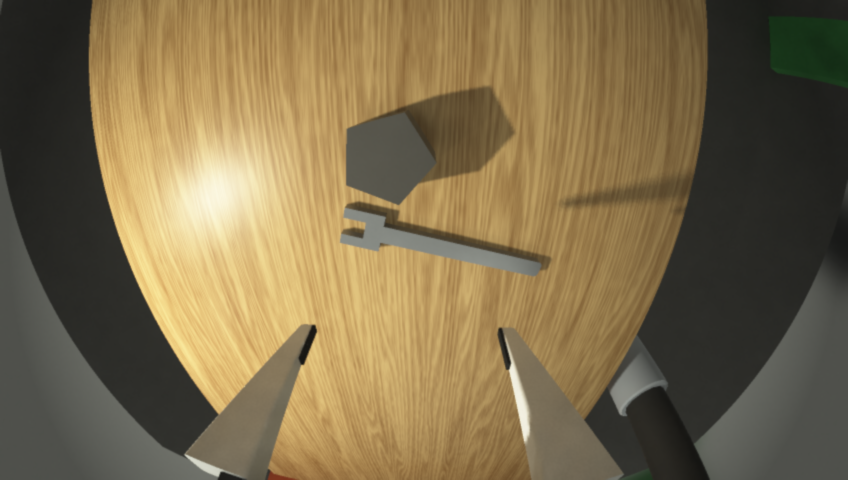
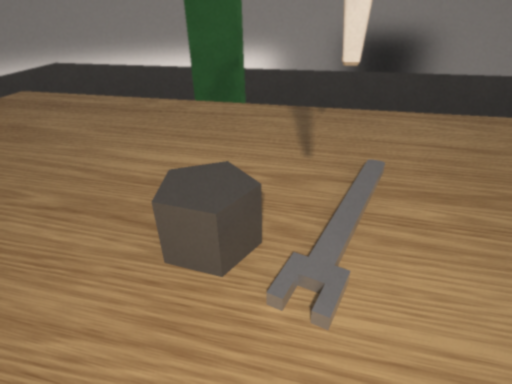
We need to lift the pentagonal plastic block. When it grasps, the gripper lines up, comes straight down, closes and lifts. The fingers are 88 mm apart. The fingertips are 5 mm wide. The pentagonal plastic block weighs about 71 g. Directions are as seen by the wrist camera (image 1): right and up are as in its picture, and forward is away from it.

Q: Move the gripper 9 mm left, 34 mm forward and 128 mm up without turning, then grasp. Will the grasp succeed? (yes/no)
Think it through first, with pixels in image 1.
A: Open fingertips: (326, 105) and (466, 101)
Their height above the table: 18 mm
Way in: clear.
Between the pads: nothing. They close 4 mm to the side of it.
Answer: no

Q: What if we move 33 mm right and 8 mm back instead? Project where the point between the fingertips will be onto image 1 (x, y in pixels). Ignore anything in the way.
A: (477, 336)

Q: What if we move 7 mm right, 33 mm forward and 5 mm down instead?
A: (420, 322)
